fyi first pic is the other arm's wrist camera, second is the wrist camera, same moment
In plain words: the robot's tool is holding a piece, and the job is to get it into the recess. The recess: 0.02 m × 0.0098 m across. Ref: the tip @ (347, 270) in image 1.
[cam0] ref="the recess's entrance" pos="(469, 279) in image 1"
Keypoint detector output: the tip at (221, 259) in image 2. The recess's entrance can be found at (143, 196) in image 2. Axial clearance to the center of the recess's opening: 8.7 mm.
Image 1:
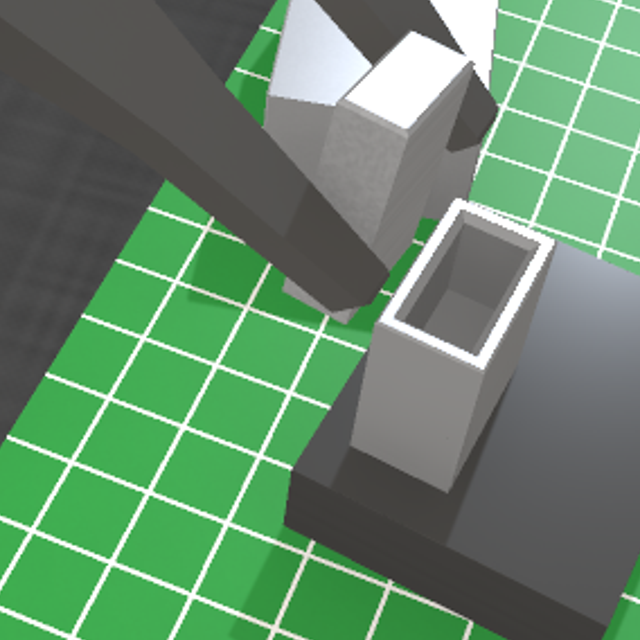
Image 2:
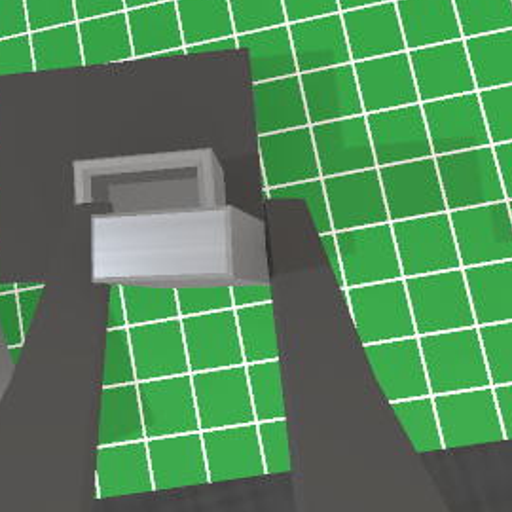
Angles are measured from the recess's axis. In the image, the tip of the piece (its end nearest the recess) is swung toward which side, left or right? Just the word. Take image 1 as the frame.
left
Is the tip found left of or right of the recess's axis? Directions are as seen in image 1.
Left
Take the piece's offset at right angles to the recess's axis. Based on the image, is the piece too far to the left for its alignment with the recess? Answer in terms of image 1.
Yes
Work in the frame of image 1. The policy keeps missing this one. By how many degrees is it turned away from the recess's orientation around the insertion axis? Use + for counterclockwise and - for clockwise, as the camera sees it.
-2°
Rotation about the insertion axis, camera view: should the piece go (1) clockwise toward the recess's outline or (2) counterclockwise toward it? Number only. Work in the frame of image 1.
2
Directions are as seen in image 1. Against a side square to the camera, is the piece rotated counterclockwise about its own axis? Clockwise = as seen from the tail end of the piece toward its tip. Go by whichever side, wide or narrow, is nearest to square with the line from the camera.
No
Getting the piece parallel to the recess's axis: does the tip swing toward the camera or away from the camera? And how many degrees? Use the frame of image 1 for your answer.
Away, 10°
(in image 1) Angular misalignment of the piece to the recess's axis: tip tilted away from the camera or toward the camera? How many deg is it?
Toward, 10°
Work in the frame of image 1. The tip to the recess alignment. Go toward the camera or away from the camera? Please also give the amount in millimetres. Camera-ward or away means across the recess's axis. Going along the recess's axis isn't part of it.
Away, 10 mm
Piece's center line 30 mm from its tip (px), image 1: (408, 81)
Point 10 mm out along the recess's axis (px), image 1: (482, 231)
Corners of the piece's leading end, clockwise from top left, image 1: (352, 220), (404, 247), (342, 323), (287, 293)
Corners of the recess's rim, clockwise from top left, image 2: (88, 174), (196, 165), (200, 219), (91, 227)
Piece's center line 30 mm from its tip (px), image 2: (158, 244)
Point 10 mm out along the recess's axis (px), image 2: (133, 190)
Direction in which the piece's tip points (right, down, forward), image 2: [0.35, 0.19, 0.92]
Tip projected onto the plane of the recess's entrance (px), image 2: (225, 260)
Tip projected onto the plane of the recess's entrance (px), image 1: (340, 311)
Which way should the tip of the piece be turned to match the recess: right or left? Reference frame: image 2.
Left
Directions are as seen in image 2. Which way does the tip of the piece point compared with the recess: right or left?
Right
